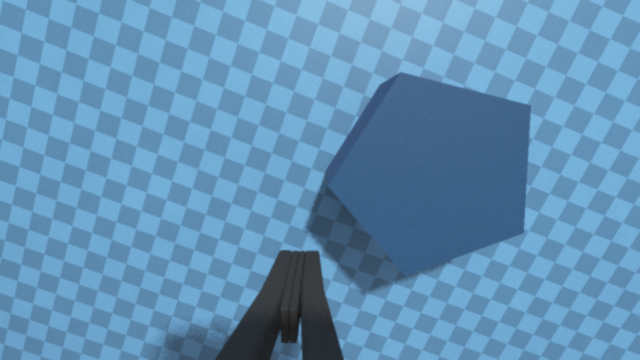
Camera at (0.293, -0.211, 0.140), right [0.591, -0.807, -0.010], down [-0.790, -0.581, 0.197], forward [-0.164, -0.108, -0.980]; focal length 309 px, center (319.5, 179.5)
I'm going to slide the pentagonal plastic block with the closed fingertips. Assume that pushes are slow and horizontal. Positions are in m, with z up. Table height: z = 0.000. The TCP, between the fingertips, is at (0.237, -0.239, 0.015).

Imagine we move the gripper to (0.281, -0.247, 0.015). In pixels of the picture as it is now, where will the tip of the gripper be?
(376, 195)

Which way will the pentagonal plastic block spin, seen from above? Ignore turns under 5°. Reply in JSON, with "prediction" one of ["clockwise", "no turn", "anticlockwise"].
{"prediction": "no turn"}
